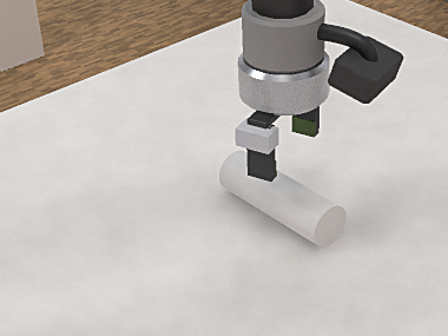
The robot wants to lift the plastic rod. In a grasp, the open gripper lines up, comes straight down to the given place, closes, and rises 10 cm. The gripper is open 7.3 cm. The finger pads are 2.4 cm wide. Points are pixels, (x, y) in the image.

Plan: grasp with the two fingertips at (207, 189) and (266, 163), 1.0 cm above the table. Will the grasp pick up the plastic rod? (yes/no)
yes
